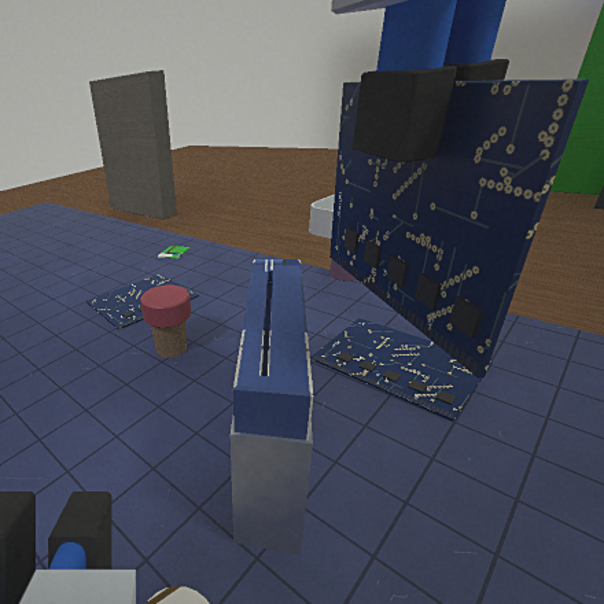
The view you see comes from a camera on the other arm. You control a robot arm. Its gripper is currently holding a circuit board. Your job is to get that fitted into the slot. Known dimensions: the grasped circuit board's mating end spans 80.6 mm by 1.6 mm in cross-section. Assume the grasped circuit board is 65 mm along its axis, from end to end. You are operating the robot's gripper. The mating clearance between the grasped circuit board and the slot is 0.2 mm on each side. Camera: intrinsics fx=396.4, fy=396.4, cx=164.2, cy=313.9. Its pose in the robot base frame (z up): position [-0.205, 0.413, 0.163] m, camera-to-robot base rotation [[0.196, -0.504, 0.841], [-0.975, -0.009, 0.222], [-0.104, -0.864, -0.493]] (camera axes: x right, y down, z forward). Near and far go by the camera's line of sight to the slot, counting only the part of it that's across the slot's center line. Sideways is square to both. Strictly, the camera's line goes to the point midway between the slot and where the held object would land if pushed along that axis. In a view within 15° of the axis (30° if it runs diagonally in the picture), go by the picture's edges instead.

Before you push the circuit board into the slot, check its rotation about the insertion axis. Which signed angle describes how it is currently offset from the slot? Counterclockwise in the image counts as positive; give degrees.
+20°
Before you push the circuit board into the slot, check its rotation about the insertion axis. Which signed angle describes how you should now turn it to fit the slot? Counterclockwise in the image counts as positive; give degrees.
-20°
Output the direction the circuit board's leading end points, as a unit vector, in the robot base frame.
[0.03, -0.03, -1.00]
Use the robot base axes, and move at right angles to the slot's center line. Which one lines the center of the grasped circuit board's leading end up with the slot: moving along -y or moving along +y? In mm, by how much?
+y, 38 mm
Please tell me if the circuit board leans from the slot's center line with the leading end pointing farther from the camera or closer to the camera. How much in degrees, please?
Farther, 2°
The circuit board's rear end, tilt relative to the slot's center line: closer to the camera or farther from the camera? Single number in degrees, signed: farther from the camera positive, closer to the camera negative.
-2
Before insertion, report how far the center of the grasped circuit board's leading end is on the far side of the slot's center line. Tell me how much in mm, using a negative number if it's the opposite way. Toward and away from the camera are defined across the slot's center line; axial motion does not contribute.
-7
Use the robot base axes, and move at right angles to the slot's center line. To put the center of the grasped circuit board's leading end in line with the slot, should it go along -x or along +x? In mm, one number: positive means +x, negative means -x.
14
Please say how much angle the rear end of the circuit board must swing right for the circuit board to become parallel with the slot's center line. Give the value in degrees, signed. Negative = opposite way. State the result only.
2
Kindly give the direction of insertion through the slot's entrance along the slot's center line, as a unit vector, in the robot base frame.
[0.00, 0.00, -1.00]
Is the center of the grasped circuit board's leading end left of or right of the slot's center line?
Right
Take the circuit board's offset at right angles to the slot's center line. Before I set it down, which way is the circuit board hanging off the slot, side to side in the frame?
Right
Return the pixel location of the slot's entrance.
(268, 311)
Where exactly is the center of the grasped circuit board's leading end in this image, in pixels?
(386, 302)
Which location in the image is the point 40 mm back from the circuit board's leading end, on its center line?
(407, 180)
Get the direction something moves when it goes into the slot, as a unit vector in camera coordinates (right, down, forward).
[0.10, 0.86, 0.49]
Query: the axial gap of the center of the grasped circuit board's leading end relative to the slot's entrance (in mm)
12 mm
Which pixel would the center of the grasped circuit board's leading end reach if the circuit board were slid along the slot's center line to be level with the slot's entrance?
(381, 332)
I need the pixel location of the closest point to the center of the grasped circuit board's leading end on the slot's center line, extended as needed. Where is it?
(268, 285)
